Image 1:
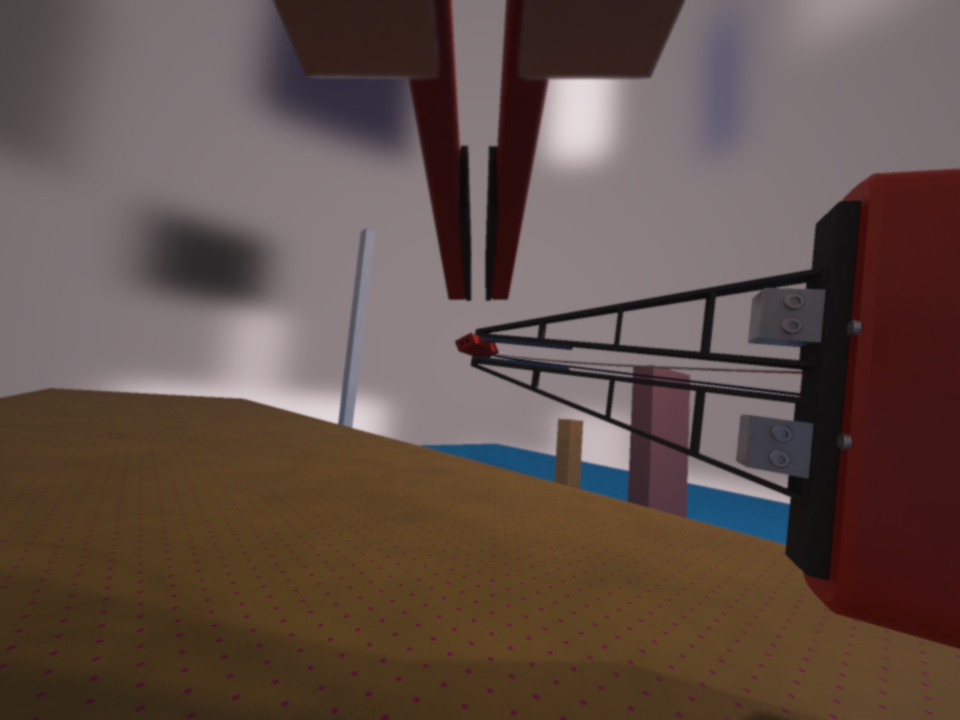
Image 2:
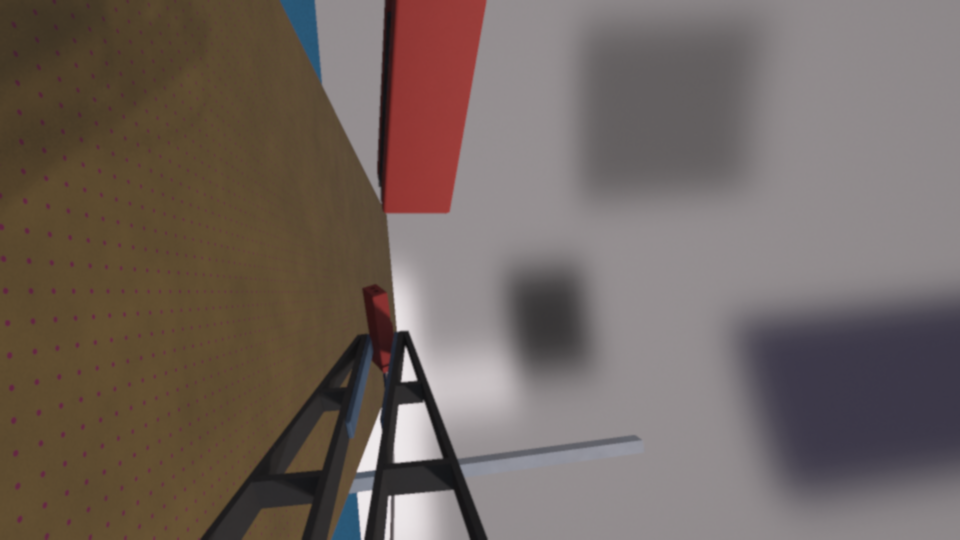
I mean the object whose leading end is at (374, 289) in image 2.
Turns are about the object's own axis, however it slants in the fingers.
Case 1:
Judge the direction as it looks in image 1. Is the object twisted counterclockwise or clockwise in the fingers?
Counterclockwise
